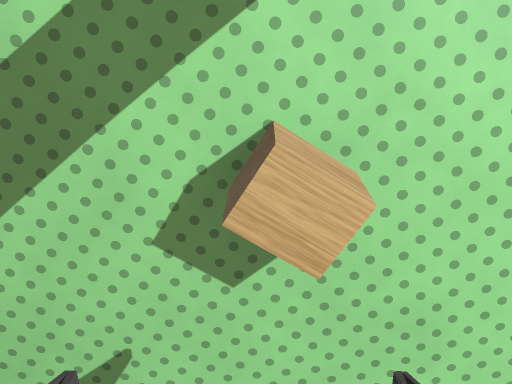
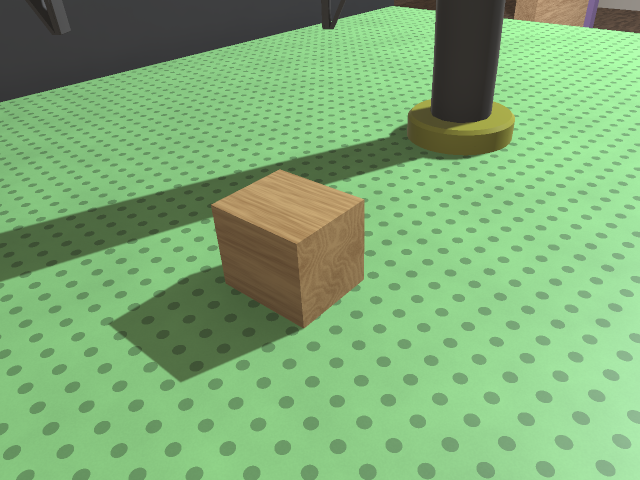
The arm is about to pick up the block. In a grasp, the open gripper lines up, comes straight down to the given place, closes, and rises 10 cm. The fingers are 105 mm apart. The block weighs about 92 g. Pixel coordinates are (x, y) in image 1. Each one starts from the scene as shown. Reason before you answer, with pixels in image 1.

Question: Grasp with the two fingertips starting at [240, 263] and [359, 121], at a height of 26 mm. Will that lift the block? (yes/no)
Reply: Way in: clear.
The fingers overlap it by 25 mm from their tips.
Width at the pads: 50 mm
Once gripped, the pads press on it about 5° from head-on.
Weight: about 92 g
Center of mass: [295, 196], 1 mm horizontally from the middle of where it's gripped
The pads can hold that.
Answer: yes

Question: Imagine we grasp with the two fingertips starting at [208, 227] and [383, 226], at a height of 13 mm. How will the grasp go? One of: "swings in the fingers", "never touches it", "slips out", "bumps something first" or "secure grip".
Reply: Way in: clear.
The fingers overlap it by 38 mm from their tips.
They meet a corner or a slope.
That's too steep for friction to hold.
Answer: slips out

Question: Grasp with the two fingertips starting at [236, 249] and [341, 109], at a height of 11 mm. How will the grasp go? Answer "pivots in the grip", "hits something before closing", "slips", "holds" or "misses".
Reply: Way in: clear.
The fingers overlap it by 40 mm from their tips.
Width at the pads: 49 mm
Once gripped, the pads press on it head-on.
Weight: about 92 g
Center of mass: [295, 196], 5 mm horizontally from the middle of where it's gripped
The pads can hold that.
Answer: holds

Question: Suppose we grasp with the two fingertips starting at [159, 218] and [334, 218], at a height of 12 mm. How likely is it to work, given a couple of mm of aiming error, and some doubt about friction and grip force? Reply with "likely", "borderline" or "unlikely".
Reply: Way in: a finger hits the block at [346, 244].
Answer: unlikely

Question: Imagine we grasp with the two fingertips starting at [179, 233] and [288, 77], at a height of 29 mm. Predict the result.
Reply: Way in: clear.
Between the pads: nothing. They close 7 mm to the side of it.
Answer: The fingers miss it, and close on air.

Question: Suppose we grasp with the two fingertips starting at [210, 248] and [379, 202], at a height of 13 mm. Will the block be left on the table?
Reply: Way in: clear.
The fingers overlap it by 38 mm from their tips.
They meet a corner or a slope.
That's too steep for friction to hold.
Answer: Yes

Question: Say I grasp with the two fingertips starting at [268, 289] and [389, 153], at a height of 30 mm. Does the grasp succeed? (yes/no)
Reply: Way in: clear.
The fingers overlap it by 22 mm from their tips.
Width at the pads: 49 mm
Once gripped, the pads press on it head-on.
Weight: about 92 g
Center of mass: [295, 196], 23 mm horizontally from the middle of where it's gripped
The pads can hold that.
Answer: yes

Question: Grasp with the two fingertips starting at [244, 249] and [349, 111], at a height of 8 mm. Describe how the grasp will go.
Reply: Way in: clear.
The fingers overlap it by 43 mm from their tips.
Width at the pads: 49 mm
Once gripped, the pads press on it head-on.
Weight: about 92 g
Center of mass: [295, 196], 0 mm horizontally from the middle of where it's gripped
The pads can hold that.
Answer: It's held firmly, and lifts cleanly.
